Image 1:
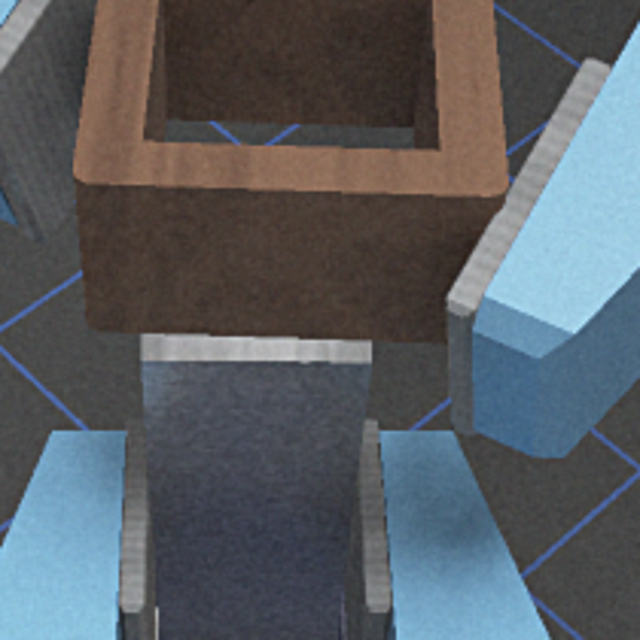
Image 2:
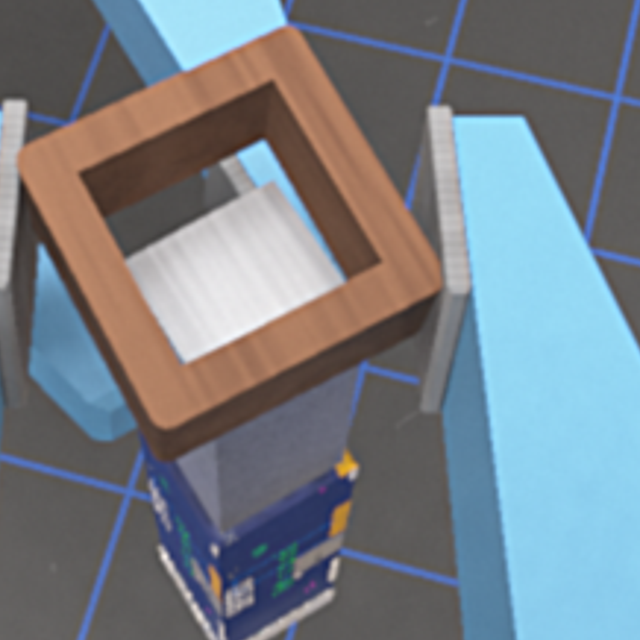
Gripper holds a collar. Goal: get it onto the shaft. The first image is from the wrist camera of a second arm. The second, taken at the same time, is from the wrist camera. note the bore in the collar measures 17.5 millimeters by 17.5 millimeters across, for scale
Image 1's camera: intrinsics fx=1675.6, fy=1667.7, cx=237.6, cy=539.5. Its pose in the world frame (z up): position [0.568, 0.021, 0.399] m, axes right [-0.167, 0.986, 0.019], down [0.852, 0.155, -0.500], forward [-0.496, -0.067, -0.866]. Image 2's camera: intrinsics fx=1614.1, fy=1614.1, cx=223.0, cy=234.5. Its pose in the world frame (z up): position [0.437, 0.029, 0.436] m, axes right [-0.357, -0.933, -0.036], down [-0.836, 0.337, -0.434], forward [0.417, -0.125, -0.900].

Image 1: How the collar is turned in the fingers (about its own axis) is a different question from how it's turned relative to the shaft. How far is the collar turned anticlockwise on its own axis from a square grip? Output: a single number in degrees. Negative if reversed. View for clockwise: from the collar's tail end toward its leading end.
29

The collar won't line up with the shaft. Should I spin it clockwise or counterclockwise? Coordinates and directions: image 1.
Spin it 3° counterclockwise.

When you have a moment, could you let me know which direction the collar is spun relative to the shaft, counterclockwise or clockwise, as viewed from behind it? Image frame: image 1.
Clockwise

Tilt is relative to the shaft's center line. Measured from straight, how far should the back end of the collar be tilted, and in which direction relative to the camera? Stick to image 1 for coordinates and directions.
6°, toward the camera
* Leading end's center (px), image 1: (287, 207)
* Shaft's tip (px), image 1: (255, 272)
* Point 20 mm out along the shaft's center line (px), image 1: (261, 58)
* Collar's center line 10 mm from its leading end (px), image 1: (292, 86)
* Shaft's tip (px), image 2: (244, 289)
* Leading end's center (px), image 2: (223, 269)
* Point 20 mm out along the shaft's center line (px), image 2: (243, 188)
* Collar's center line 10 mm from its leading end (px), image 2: (227, 228)
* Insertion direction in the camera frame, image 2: [0.01, 0.42, 0.91]
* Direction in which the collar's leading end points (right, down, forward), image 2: [-0.03, 0.34, 0.94]
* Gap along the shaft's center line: 6.8 mm
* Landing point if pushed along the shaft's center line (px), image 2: (224, 300)
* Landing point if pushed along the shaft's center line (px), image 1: (284, 273)

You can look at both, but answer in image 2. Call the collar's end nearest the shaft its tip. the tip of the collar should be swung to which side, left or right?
right
